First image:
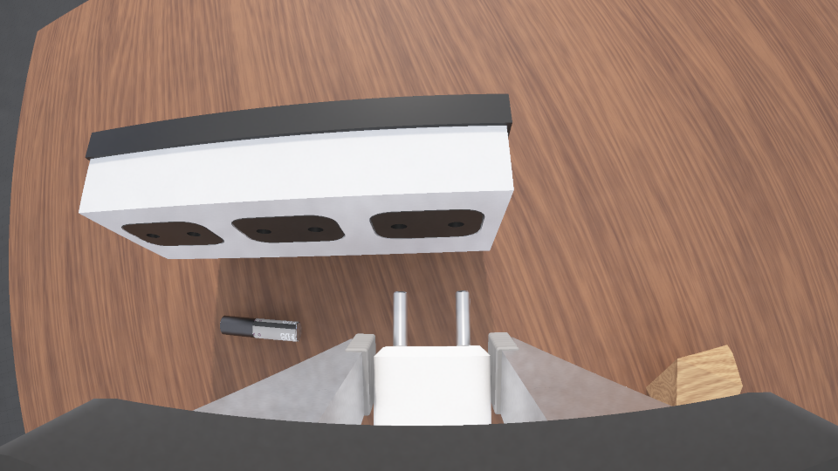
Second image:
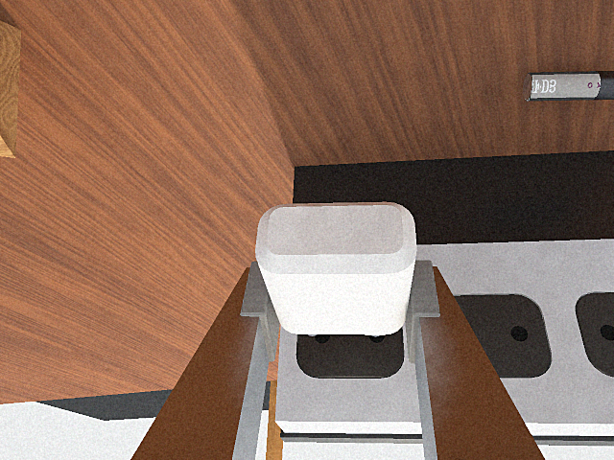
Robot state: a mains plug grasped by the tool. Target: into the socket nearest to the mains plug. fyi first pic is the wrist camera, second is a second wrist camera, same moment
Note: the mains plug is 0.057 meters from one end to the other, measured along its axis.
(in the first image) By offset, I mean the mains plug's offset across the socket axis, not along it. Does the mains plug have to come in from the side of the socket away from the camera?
No

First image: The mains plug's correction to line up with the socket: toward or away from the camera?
Away

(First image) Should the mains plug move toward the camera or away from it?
away
